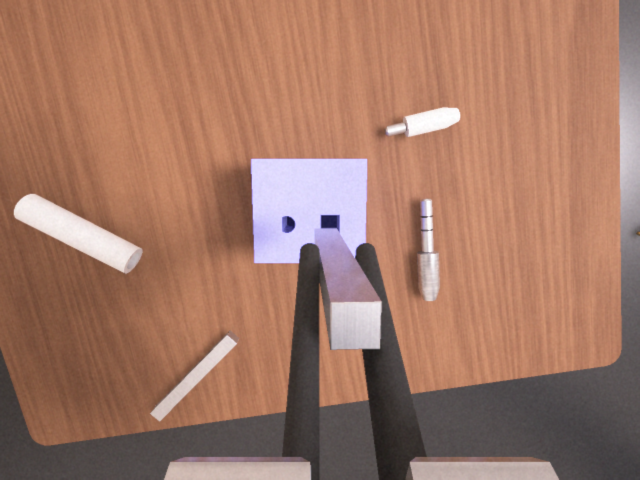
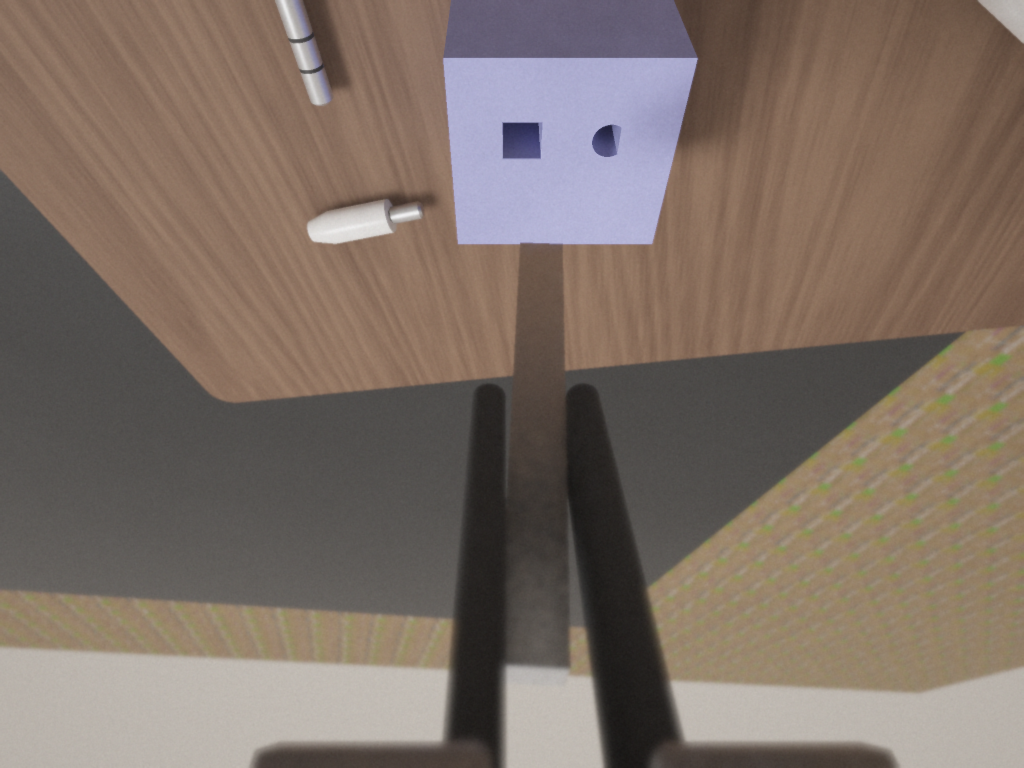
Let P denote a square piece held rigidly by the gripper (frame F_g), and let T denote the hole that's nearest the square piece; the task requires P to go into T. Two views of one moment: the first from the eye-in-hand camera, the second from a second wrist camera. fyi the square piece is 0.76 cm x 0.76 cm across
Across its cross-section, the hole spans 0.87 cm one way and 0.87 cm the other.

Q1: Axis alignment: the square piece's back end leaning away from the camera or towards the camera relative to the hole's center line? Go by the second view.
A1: towards
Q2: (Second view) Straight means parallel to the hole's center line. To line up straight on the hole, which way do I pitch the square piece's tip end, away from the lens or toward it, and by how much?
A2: Toward the lens, 2°
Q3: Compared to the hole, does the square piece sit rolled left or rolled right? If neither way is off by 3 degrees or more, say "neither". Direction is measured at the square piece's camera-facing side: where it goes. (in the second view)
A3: neither
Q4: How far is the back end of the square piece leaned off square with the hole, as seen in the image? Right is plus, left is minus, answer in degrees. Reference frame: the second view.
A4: -3°
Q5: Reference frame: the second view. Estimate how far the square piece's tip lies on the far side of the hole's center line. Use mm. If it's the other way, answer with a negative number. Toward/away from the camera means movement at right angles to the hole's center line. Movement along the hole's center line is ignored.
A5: -0.2
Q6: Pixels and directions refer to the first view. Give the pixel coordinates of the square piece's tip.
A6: (325, 239)
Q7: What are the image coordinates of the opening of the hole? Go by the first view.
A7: (329, 224)
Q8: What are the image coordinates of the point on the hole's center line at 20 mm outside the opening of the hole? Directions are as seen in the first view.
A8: (331, 230)
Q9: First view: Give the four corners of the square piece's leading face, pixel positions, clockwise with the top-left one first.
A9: (314, 228), (336, 228), (336, 250), (314, 250)
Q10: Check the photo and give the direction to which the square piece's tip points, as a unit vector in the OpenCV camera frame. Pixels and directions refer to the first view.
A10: [-0.05, -0.20, 0.98]
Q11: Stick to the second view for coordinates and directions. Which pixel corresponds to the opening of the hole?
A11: (522, 141)
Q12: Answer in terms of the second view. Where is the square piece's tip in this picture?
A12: (540, 259)
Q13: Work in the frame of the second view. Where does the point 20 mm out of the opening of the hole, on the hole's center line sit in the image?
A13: (523, 195)
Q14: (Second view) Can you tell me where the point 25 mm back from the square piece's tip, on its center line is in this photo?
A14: (538, 362)
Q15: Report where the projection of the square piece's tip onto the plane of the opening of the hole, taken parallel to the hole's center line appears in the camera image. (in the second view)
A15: (534, 139)
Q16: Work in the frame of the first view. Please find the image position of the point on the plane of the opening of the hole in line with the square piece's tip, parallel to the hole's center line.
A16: (324, 225)
